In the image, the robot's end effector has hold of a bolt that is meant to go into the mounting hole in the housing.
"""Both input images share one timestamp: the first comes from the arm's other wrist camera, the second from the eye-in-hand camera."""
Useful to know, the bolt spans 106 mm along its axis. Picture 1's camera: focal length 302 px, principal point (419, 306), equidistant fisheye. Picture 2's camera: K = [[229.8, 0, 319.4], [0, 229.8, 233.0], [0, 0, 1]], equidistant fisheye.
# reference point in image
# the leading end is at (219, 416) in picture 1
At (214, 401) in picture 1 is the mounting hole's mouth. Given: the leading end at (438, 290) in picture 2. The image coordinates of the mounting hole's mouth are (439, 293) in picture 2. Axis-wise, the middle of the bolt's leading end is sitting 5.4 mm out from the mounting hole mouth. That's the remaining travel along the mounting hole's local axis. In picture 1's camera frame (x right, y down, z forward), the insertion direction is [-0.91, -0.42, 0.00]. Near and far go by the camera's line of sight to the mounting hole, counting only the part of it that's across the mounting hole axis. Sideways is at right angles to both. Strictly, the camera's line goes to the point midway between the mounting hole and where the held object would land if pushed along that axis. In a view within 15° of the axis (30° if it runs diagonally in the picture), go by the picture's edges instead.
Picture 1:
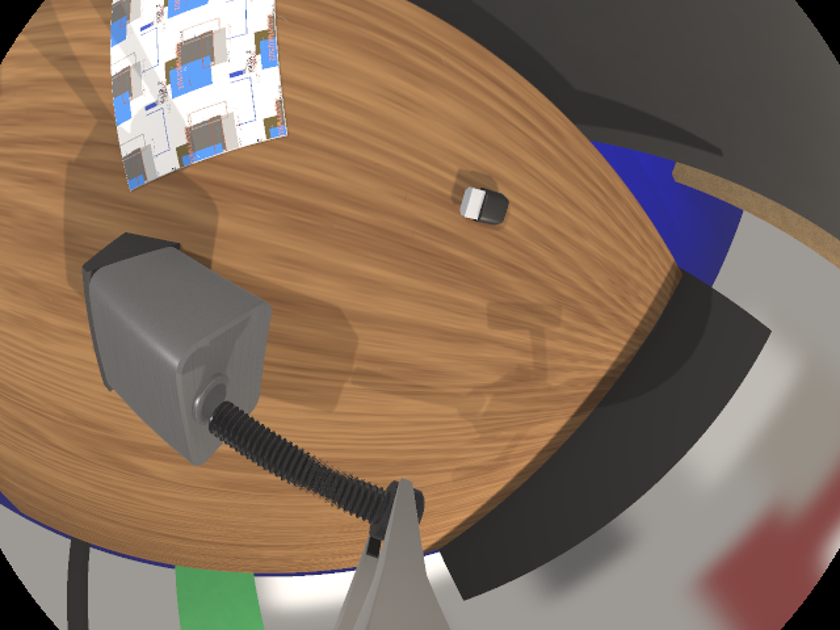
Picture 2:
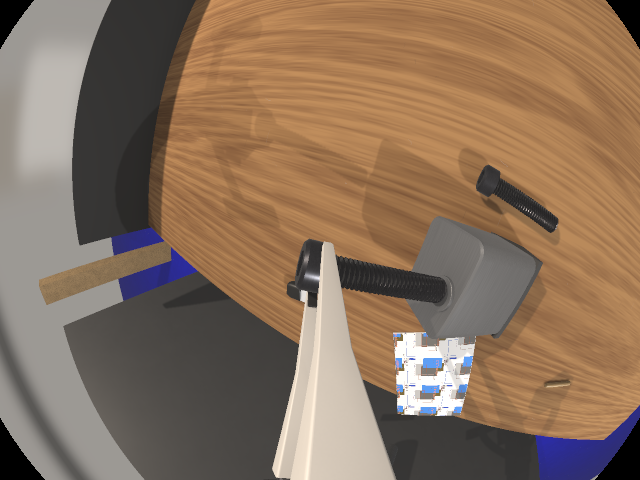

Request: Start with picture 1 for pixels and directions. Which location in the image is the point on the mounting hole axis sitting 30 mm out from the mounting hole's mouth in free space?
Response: (262, 433)

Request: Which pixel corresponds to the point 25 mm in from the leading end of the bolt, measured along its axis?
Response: (259, 444)

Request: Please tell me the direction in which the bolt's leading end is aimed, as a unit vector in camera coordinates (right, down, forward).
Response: [-0.89, -0.46, -0.02]

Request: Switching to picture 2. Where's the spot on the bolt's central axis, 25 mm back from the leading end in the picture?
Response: (413, 286)

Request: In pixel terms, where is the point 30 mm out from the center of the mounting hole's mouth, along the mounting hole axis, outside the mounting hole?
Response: (408, 290)

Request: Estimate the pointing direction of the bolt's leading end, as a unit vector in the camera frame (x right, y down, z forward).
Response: [0.96, 0.24, 0.18]

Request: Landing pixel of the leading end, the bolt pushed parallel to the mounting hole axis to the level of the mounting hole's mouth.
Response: (443, 290)

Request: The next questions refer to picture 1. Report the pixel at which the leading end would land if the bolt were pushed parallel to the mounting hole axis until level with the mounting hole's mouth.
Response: (211, 410)

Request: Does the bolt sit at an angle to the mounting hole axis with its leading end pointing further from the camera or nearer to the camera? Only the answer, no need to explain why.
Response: Nearer

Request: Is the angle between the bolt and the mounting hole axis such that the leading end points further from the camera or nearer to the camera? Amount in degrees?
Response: 2° nearer

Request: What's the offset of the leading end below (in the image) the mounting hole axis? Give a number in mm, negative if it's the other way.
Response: 4.9

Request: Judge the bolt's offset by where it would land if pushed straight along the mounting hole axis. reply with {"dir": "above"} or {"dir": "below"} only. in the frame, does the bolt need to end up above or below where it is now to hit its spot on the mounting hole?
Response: {"dir": "above"}

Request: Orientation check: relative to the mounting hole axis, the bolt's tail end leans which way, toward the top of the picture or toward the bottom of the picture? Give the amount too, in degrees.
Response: 1° down

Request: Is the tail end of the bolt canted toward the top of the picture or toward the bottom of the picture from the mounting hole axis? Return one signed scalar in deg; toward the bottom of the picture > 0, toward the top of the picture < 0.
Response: 1
